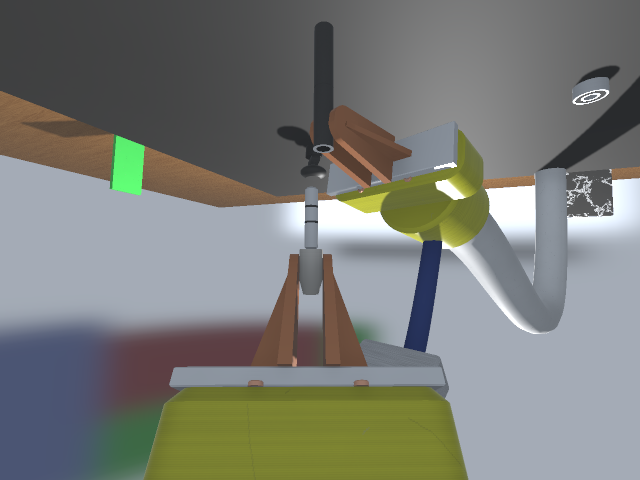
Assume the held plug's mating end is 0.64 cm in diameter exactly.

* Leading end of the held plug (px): [311, 187]
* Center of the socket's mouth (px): [323, 148]
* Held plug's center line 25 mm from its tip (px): [311, 239]
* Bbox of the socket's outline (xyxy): [316, 145, 330, 151]
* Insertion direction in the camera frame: [0.01, -1.00, 0.09]
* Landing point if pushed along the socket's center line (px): [312, 147]
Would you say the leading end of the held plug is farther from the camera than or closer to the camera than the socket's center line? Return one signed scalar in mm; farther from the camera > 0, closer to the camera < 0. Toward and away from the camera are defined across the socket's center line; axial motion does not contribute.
-1
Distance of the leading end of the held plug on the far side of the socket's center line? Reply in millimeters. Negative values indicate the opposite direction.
-1
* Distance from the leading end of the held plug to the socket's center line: 6 mm
